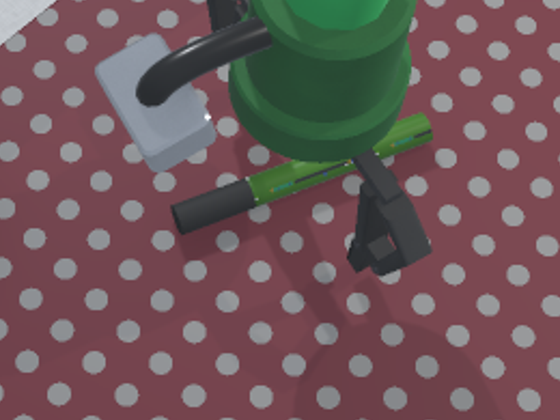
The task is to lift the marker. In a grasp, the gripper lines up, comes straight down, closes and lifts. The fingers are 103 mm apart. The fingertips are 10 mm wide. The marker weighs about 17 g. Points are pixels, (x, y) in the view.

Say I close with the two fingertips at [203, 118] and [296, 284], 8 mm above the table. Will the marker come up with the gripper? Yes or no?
Yes
